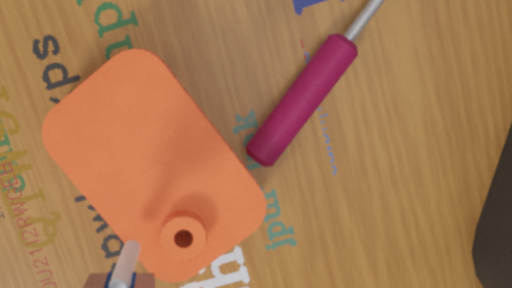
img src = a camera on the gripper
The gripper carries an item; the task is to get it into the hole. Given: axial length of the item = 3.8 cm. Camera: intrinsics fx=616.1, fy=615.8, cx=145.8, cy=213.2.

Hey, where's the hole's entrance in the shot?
(183, 238)
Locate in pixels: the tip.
(132, 247)
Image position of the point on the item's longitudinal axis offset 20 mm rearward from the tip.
(125, 267)
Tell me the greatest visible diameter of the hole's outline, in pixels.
20
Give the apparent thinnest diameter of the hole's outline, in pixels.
19
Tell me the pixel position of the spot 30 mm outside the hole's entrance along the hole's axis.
(185, 269)
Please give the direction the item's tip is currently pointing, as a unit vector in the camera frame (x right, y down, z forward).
[0.09, -0.26, 0.96]
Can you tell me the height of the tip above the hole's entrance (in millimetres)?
2.7
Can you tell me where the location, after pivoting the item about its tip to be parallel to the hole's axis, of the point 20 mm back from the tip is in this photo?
(128, 267)
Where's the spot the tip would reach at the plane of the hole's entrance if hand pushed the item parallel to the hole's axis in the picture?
(132, 245)
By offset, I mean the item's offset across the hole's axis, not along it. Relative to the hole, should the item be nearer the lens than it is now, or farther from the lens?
Nearer
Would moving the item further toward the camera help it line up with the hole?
Yes
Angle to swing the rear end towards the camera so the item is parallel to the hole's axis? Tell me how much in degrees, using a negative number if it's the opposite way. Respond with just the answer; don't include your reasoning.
0
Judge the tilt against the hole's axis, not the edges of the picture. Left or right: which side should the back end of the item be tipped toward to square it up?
Right
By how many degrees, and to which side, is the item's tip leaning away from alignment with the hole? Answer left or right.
3 degrees, right
